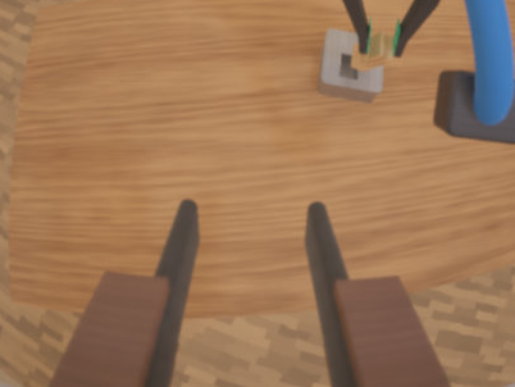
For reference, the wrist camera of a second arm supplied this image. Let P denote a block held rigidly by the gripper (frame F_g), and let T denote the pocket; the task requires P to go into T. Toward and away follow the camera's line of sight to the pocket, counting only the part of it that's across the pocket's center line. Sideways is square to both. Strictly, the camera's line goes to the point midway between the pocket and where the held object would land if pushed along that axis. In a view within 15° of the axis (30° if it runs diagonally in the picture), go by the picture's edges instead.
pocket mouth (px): [349, 66]
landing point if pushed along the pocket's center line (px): [354, 65]
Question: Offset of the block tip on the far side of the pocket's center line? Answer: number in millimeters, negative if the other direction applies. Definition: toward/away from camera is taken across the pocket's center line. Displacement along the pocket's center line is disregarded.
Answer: +3.1
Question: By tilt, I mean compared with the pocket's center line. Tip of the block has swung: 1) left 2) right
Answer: 1
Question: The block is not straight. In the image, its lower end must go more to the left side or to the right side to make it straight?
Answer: right
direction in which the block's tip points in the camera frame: [-0.43, 0.18, 0.89]
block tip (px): [358, 58]
